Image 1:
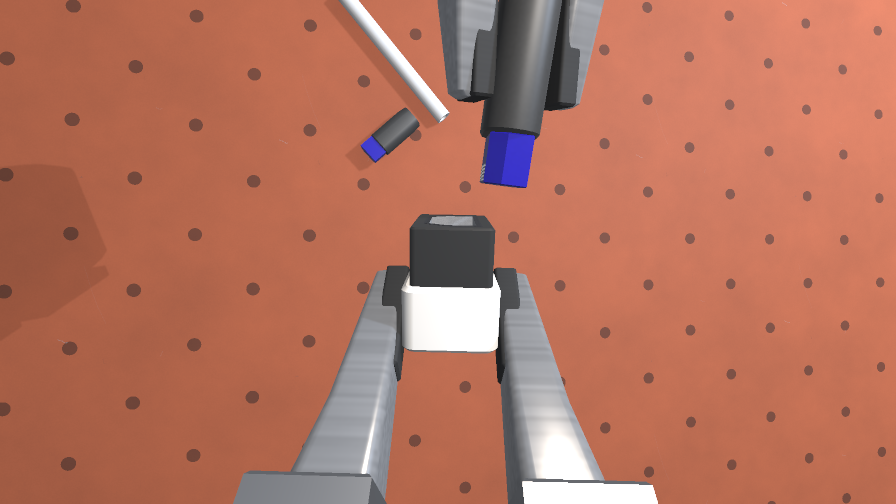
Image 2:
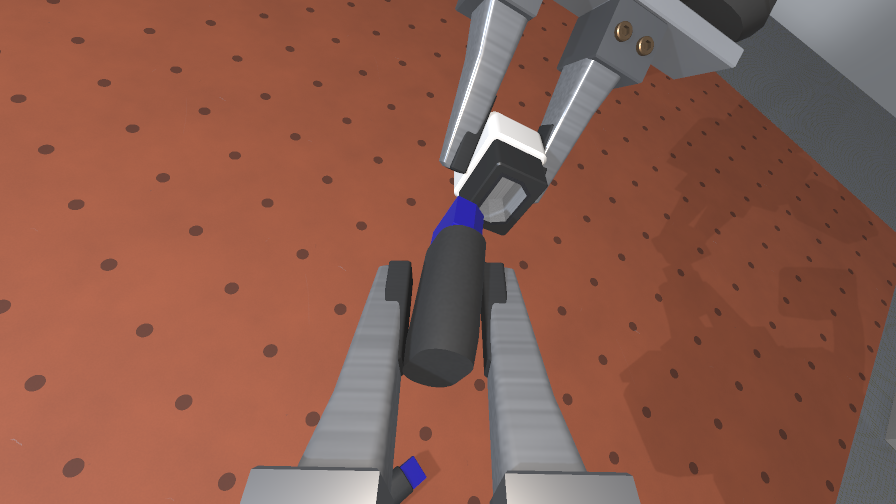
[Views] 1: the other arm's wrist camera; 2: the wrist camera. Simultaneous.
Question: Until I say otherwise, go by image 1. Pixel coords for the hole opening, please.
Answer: [452, 220]
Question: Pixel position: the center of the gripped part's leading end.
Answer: [500, 185]
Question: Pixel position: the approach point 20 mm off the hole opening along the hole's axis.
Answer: [454, 119]
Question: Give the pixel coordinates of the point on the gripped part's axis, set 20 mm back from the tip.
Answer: [515, 88]
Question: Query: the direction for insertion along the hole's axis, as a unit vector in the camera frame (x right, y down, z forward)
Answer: [-0.02, 0.98, 0.21]
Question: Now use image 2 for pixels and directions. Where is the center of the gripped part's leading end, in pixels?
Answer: [459, 220]
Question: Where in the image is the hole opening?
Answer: [501, 203]
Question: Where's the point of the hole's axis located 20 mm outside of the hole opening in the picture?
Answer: [508, 258]
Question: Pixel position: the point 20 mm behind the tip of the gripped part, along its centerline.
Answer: [450, 280]
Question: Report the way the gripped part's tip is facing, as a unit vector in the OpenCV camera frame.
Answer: [0.12, -0.72, 0.68]
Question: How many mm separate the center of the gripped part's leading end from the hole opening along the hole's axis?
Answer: 7.2 mm
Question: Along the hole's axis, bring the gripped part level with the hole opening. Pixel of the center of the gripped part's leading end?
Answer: [459, 202]
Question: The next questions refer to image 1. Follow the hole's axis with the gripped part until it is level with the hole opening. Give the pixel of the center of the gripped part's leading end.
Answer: [499, 218]
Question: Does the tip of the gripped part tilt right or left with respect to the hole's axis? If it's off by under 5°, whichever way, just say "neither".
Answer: left
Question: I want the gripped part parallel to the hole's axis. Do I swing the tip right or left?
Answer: right
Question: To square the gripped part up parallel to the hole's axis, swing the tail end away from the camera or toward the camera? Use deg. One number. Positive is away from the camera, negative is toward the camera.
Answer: -2
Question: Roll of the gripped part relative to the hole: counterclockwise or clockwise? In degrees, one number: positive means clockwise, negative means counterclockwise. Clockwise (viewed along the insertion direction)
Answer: 0
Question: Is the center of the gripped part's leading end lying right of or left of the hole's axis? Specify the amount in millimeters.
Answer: 9.9 mm right
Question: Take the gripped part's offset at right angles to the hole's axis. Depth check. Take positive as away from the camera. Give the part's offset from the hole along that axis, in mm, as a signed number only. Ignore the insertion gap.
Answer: +5.7
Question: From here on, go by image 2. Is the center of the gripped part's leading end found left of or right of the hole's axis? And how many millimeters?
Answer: 11.4 mm left
